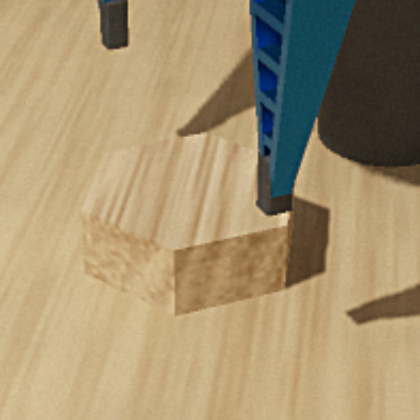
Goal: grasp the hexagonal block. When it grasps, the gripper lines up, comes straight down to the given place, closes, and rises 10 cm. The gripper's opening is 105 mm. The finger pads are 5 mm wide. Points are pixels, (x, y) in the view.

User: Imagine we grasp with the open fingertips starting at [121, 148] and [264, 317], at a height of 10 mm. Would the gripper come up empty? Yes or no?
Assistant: No
